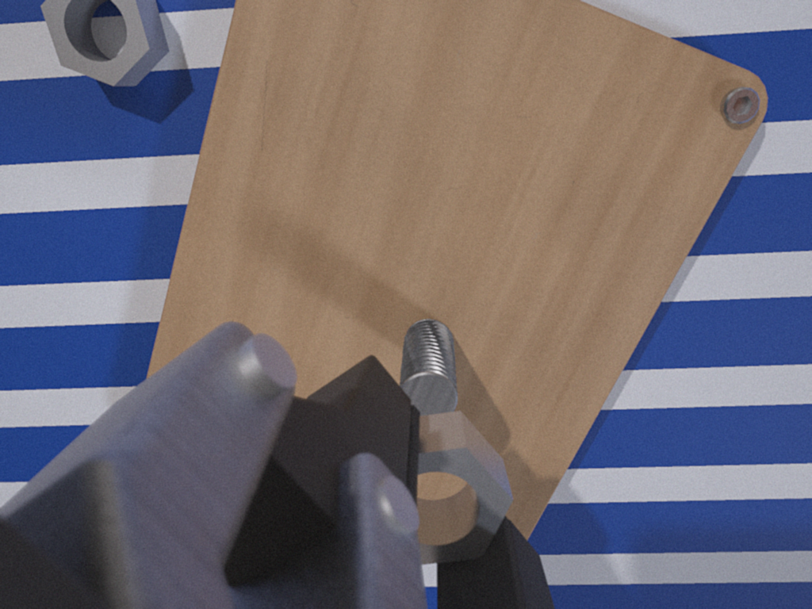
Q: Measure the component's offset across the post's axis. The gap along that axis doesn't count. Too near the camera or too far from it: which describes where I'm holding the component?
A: Too near the camera.

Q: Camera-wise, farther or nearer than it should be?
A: Nearer

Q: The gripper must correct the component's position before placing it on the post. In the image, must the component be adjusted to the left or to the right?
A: To the left

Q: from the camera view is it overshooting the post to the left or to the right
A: to the right

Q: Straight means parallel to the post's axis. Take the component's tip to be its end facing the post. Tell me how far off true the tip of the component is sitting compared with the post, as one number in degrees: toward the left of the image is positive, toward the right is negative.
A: 2°

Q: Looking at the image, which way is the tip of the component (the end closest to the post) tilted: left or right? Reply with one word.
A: left

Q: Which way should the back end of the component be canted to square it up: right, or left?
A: It should be canted left.
